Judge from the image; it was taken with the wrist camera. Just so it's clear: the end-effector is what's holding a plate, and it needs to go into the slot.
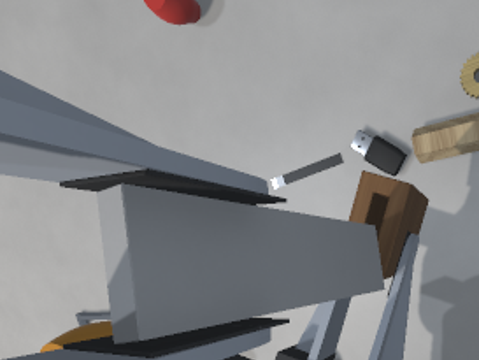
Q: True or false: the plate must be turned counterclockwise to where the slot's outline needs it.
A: False
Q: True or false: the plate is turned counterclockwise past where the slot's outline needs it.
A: True
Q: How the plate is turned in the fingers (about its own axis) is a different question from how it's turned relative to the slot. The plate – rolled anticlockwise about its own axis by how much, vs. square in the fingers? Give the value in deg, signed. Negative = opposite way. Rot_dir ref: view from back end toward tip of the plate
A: 8
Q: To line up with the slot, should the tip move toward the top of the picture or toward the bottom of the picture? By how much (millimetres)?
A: Up, 12.3 mm
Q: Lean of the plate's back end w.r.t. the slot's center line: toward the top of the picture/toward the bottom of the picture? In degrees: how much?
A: Up, 1°
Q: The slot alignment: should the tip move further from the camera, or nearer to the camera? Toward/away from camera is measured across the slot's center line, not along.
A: Further
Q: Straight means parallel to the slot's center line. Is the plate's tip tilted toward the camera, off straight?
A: Yes.
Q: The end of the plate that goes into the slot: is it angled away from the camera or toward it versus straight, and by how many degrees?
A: Toward the camera, 10°
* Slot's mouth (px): (372, 225)
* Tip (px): (372, 258)
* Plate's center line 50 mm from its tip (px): (281, 260)
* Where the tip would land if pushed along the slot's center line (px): (375, 258)
